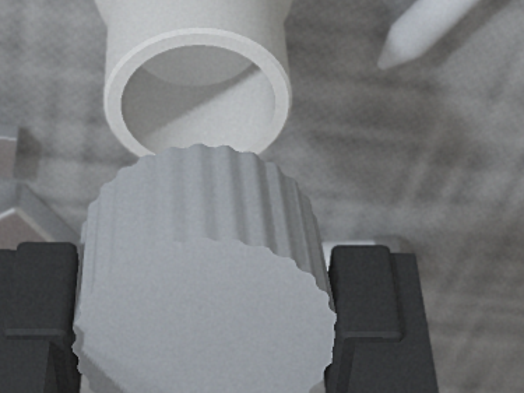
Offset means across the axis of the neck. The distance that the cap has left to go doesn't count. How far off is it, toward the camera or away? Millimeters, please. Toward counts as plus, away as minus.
-5.1 mm
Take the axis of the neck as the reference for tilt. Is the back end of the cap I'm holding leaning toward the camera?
Yes.
